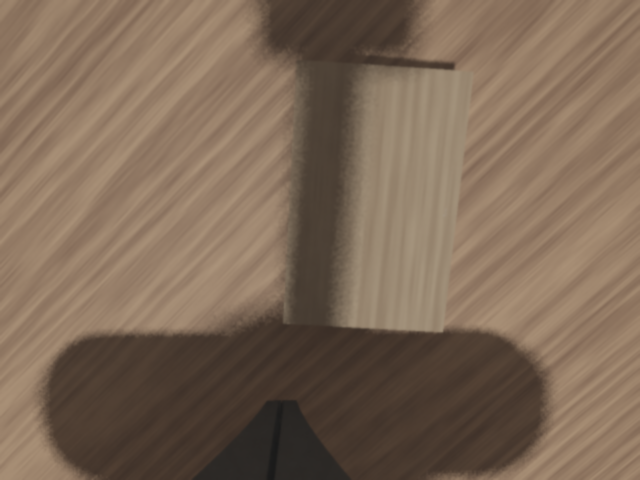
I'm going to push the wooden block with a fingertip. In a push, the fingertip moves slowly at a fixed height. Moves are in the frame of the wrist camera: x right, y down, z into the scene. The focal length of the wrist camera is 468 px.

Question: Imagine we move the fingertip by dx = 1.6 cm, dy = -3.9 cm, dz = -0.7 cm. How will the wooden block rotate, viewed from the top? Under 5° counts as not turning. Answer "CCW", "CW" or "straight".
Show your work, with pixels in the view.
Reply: The push goes from (282, 408) to (336, 277).
In the view, it goes mostly up.
The center of mass is at (368, 199).
The push's line passes through the center of mass.
Pushing up, through the center of mass, slides it with almost no turn.
Answer: straight

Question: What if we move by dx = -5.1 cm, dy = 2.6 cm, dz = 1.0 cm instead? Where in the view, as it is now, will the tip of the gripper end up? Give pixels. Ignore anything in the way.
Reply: (125, 479)
